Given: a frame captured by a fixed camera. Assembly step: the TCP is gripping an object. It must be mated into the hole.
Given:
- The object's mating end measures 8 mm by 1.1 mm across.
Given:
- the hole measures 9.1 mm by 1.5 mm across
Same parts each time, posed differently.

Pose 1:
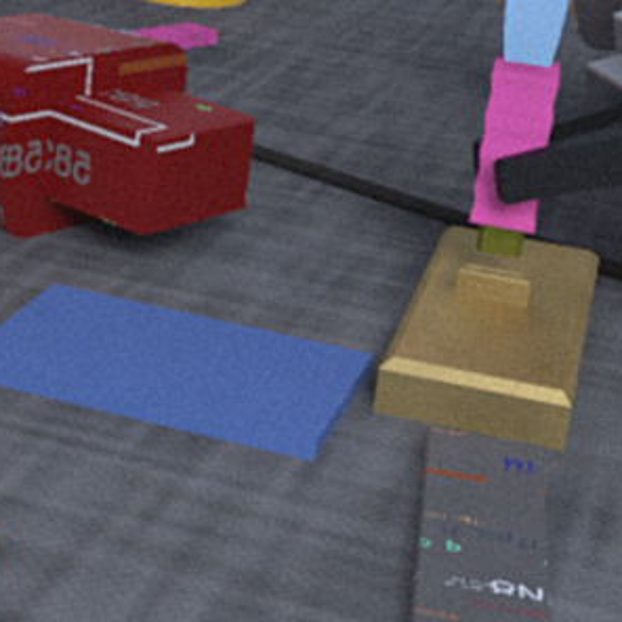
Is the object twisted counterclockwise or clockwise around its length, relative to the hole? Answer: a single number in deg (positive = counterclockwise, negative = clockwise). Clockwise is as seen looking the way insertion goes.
0.0
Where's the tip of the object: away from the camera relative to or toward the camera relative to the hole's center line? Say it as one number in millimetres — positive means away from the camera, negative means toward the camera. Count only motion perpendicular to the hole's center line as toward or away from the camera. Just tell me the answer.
0
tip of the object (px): [498, 253]

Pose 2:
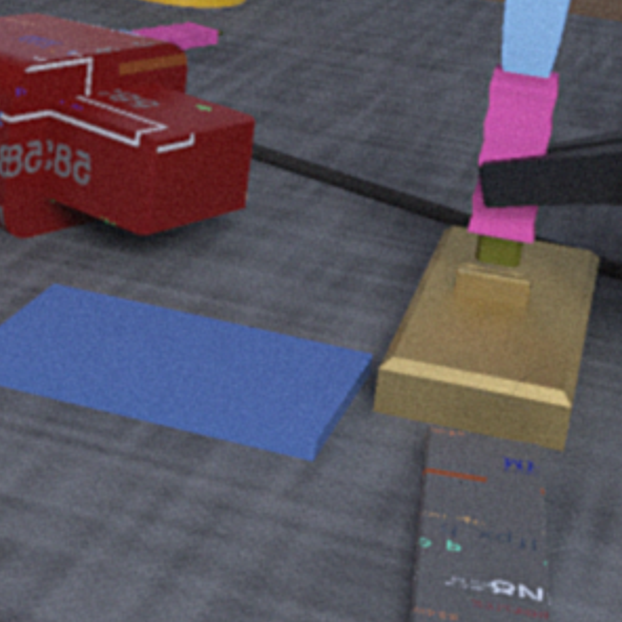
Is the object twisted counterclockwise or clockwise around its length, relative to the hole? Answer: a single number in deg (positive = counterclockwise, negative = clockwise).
0.0
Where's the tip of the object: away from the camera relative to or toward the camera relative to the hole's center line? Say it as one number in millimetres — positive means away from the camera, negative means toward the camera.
0
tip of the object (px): [496, 263]

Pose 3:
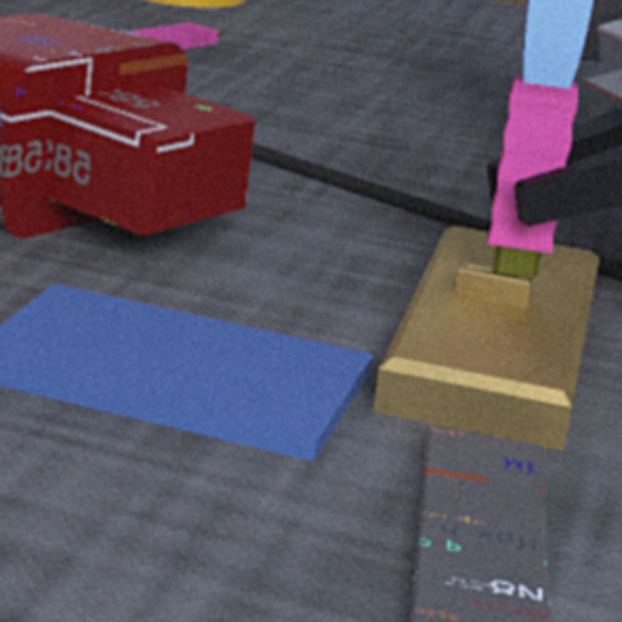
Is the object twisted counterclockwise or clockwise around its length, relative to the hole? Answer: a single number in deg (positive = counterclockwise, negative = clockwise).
7.2
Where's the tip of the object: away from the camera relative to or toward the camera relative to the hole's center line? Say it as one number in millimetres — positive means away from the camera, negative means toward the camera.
0
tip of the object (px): [514, 274]
